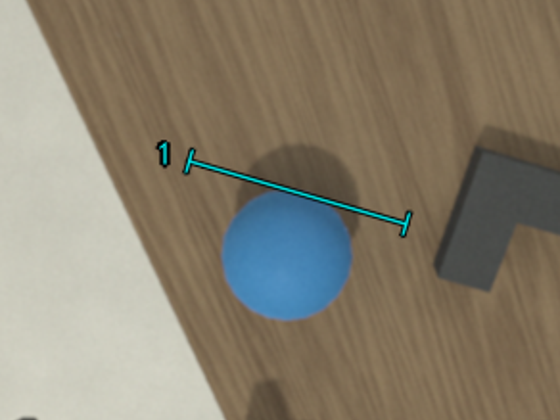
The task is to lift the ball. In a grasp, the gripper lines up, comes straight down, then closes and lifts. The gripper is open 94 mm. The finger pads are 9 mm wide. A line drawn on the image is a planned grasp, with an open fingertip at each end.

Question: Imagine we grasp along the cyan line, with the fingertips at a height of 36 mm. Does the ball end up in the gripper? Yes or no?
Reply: No
